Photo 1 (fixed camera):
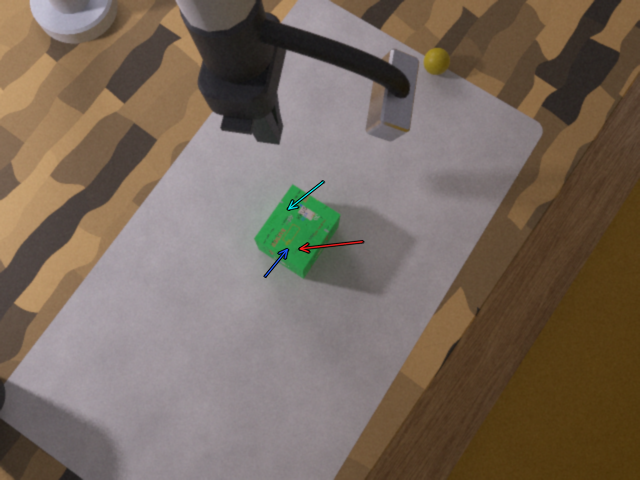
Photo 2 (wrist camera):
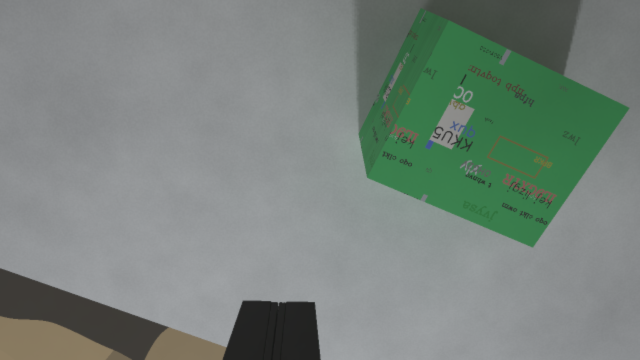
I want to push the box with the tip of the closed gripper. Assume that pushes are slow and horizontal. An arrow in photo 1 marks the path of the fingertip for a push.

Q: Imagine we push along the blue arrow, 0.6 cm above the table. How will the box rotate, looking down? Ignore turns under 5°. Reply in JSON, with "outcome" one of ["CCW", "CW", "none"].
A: {"outcome": "none"}
